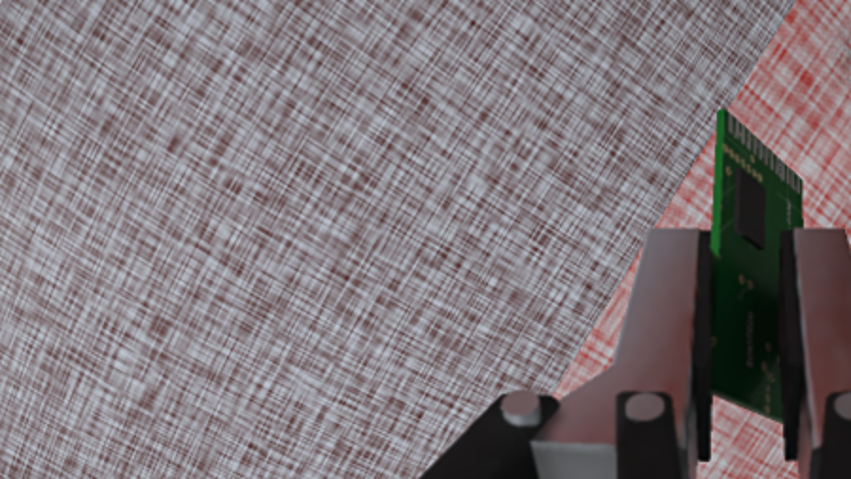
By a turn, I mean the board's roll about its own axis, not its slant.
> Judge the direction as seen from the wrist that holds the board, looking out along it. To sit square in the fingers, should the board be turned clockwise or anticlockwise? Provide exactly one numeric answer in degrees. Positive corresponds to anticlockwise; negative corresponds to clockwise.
-32

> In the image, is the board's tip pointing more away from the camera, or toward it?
Away

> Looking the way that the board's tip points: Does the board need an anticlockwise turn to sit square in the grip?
No

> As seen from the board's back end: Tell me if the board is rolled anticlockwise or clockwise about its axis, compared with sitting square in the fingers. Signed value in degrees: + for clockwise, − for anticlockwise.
-32

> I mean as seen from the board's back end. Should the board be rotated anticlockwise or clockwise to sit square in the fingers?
Clockwise
